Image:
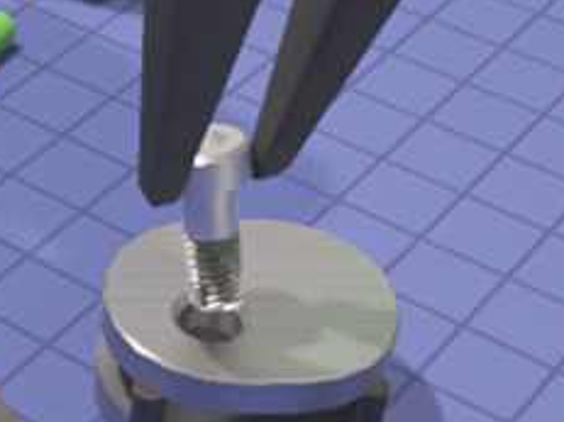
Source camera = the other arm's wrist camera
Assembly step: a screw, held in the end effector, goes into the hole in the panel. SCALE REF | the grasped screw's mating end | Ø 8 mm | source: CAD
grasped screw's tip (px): [217, 299]
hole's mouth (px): [211, 315]
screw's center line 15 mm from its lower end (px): [209, 205]
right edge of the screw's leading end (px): [245, 298]
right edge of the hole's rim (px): [243, 320]
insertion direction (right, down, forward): [0.02, 0.79, 0.62]
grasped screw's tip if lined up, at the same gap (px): [214, 294]
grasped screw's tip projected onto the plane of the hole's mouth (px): [214, 319]
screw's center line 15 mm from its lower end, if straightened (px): [230, 217]

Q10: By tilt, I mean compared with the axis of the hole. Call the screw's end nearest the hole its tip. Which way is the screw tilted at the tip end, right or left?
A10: Right

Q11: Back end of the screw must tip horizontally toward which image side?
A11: Right

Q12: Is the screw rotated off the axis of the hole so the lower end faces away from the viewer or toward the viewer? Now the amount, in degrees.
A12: toward, 11 degrees

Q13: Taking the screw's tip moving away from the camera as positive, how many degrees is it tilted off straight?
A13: -11°

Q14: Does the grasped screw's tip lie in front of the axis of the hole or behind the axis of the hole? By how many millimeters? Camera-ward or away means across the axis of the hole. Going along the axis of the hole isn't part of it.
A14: in front, 0.9 mm

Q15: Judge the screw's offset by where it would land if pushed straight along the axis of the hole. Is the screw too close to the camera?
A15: Yes.
